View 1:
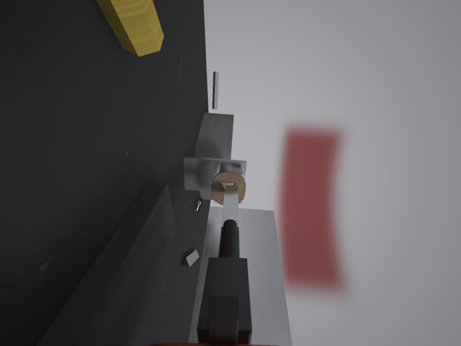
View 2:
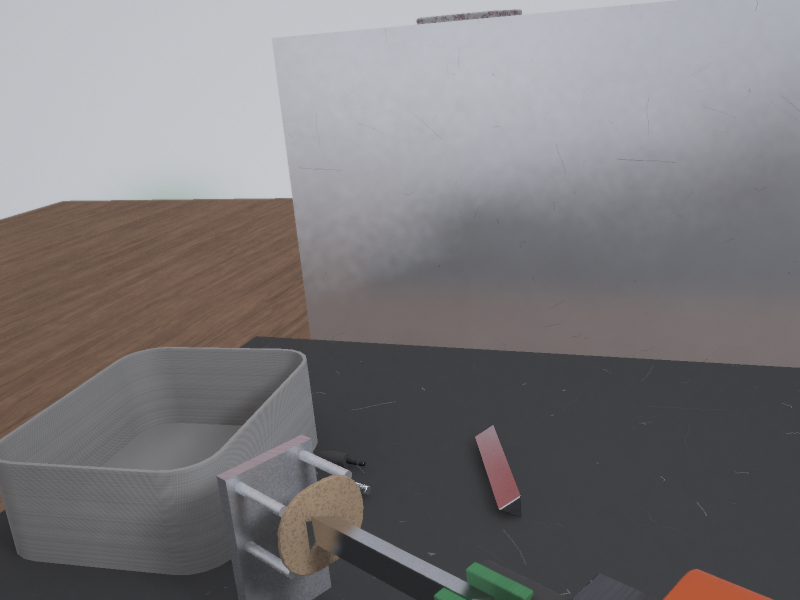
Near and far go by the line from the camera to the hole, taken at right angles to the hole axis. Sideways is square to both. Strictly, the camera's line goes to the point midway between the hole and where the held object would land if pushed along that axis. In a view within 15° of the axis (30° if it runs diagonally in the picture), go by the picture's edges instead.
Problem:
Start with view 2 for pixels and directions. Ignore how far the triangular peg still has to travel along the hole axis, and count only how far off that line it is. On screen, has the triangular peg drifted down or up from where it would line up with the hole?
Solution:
Up

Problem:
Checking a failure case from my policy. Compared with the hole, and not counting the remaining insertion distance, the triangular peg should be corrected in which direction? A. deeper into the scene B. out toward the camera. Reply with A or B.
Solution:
A

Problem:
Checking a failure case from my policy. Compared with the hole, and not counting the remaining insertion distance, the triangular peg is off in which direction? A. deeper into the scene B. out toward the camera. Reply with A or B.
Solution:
B
